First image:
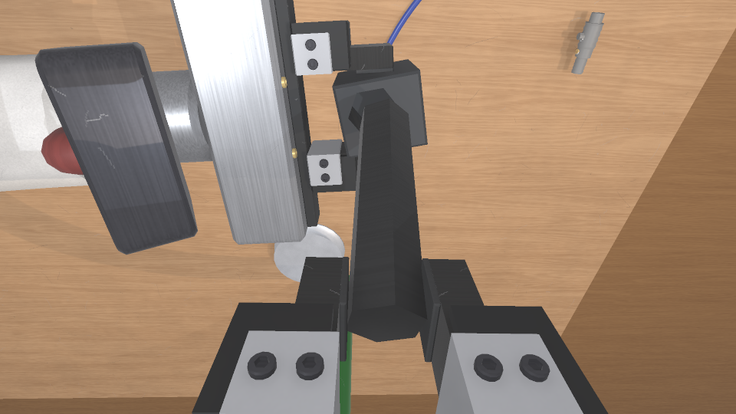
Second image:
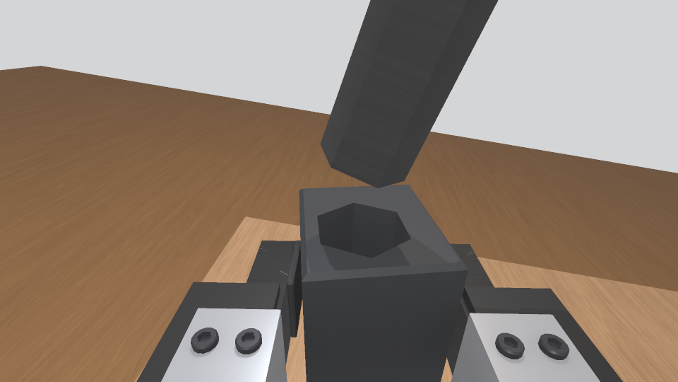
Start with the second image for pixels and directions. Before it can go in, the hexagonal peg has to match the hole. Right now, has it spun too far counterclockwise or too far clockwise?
counterclockwise
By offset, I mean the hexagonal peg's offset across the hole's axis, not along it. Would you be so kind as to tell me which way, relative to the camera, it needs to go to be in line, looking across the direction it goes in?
Toward the camera
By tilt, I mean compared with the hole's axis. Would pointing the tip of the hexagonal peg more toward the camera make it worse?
No
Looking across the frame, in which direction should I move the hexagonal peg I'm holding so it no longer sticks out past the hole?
To the right.
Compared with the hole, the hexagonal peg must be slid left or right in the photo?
Right
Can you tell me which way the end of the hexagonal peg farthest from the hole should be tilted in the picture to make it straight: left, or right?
Left
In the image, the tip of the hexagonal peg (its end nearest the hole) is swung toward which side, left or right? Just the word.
left
